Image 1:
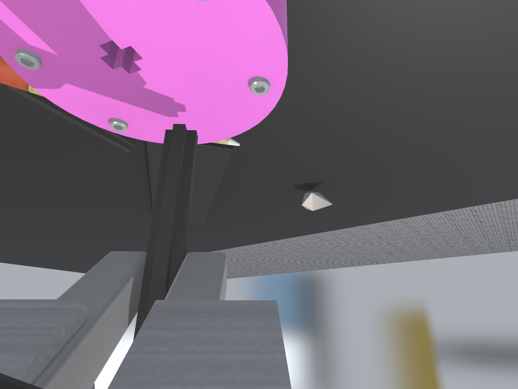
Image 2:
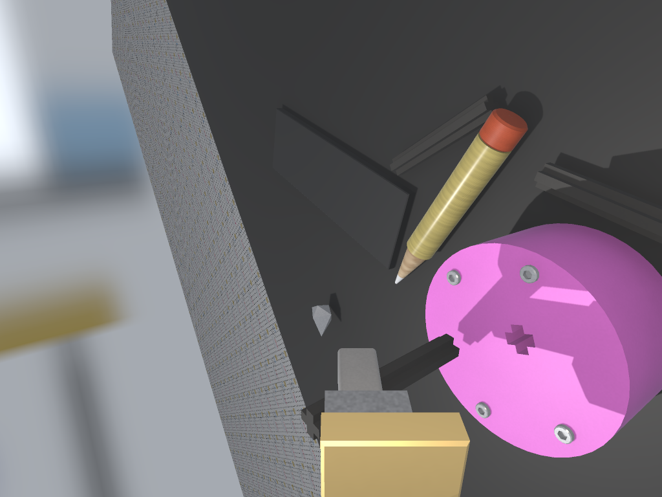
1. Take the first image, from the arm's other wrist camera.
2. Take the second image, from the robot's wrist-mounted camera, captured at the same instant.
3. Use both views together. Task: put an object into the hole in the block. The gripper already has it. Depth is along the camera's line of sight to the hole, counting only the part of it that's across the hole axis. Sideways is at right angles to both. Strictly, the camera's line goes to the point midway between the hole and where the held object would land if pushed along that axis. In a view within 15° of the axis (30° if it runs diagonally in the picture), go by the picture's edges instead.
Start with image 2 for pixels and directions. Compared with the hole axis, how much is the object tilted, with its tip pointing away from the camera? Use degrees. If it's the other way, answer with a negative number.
0.9

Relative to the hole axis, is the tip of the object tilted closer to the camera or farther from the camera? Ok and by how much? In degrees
0.9° farther

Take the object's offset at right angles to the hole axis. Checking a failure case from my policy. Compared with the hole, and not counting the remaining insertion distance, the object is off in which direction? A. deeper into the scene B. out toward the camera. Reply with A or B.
A

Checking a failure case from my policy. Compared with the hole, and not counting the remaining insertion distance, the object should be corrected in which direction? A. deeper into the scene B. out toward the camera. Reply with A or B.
B

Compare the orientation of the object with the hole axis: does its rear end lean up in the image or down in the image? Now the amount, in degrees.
2.6° down

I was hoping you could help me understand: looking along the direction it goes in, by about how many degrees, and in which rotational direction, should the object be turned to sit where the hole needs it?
24.8° counterclockwise

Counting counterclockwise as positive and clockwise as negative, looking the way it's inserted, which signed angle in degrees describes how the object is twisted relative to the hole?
-24.8°

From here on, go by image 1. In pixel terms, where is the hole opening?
(121, 58)

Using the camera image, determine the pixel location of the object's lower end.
(182, 133)

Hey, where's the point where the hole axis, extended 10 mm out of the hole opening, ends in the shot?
(114, 87)

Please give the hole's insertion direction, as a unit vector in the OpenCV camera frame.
[0.02, -0.92, 0.38]

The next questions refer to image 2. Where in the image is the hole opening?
(519, 339)

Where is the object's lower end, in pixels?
(448, 346)

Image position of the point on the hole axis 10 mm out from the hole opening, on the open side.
(502, 348)

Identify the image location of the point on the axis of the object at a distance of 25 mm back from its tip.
(404, 370)

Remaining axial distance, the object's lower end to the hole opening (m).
0.0085 m

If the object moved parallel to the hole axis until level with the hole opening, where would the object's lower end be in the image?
(462, 339)

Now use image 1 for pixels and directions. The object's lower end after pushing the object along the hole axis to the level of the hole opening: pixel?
(184, 112)
